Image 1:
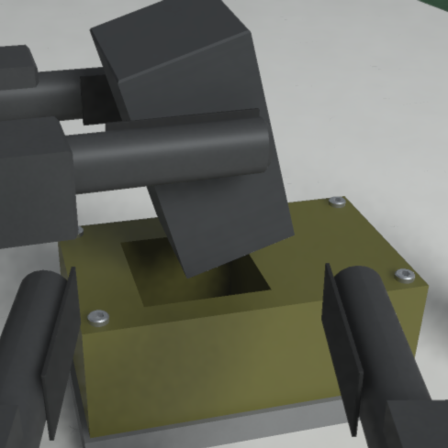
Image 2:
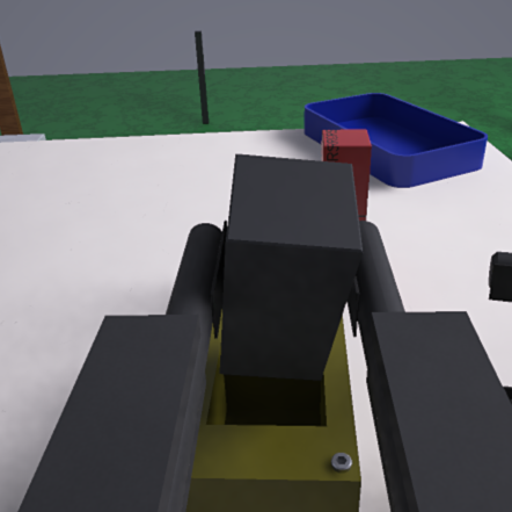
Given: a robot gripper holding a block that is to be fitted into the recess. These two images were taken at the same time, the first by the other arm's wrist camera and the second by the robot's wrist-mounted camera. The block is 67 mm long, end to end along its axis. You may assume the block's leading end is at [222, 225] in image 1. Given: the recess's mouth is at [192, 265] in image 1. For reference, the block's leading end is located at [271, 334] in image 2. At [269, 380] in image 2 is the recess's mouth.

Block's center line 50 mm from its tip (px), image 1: [181, 86]
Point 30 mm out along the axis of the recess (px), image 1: [193, 178]
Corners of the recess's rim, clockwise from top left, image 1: [120, 242], [233, 229], [271, 289], [144, 307]
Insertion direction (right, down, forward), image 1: [-0.01, 0.85, 0.53]
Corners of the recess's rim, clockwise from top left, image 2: [220, 343], [322, 344], [327, 426], [205, 424]
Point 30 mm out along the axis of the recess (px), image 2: [266, 313]
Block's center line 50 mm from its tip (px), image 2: [287, 240]
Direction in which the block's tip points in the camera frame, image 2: [-0.10, 0.69, 0.72]
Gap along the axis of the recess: 13.4 mm
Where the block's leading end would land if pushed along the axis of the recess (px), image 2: [272, 362]
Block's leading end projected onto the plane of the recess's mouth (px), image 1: [221, 262]
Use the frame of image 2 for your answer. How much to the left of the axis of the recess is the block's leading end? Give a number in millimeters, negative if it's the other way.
-1.5
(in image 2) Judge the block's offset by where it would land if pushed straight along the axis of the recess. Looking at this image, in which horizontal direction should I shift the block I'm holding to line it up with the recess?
To the left.
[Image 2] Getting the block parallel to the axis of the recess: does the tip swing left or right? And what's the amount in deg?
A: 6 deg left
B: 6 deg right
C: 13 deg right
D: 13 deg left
B
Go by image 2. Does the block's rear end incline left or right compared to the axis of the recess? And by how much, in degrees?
Right, 6 deg
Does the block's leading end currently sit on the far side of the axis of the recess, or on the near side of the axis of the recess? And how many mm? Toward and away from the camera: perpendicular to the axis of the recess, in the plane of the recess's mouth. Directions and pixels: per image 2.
Far side, 9.3 mm
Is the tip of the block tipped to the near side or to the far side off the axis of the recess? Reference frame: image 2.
Far side
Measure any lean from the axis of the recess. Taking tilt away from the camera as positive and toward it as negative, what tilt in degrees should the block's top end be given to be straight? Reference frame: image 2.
+18°
